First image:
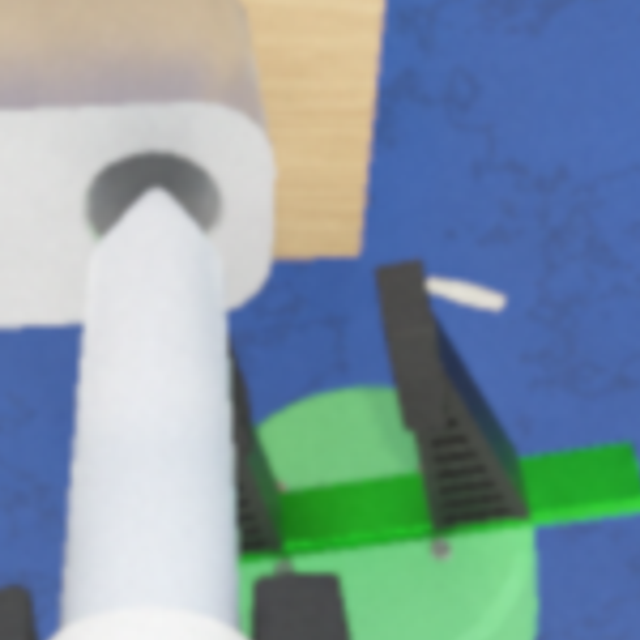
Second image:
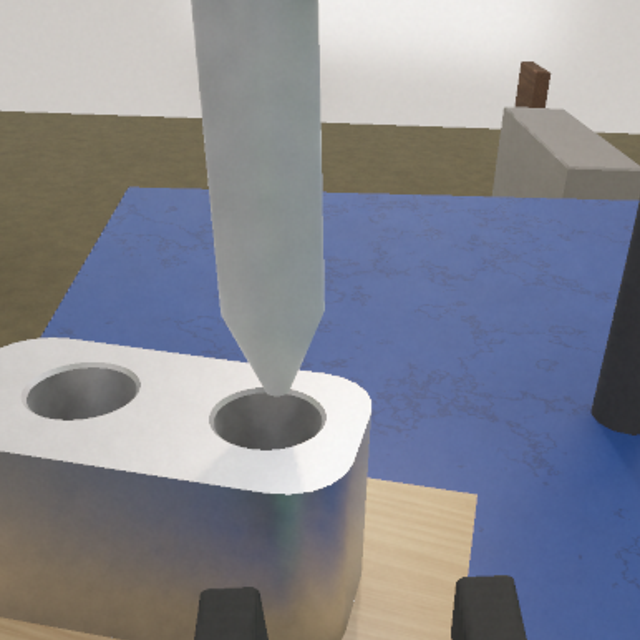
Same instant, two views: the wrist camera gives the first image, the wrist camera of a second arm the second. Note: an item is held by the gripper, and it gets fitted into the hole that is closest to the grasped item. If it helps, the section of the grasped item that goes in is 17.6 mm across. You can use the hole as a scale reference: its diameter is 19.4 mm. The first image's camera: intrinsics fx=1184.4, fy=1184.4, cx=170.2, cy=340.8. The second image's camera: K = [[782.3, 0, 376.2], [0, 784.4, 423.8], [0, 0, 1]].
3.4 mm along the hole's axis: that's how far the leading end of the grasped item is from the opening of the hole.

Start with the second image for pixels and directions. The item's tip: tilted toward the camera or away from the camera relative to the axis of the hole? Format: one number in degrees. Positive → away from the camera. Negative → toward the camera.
-1
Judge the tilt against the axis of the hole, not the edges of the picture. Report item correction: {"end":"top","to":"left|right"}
{"end":"top","to":"right"}
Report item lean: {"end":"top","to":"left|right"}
{"end":"top","to":"left"}
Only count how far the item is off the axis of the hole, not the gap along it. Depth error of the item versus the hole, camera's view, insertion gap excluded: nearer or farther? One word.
farther
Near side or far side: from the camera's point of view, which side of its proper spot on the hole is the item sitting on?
Far side
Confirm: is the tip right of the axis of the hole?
Yes
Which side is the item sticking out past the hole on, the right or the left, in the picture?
right
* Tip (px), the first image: [157, 202]
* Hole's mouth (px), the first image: [152, 210]
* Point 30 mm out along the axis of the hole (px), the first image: [159, 351]
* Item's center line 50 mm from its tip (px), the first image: [153, 468]
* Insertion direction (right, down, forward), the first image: [-0.04, -0.68, 0.73]
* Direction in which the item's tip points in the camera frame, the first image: [0.00, -0.67, 0.74]
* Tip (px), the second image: [277, 390]
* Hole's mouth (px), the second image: [268, 416]
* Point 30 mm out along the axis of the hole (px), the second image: [264, 256]
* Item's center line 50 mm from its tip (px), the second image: [260, 93]
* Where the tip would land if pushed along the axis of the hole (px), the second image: [277, 406]
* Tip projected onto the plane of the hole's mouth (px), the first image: [156, 188]
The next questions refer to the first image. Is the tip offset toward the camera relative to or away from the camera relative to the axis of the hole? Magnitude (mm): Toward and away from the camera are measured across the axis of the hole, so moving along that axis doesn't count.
Toward, 3.8 mm
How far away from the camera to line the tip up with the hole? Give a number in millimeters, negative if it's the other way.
3.8
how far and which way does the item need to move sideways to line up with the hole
0.7 mm left
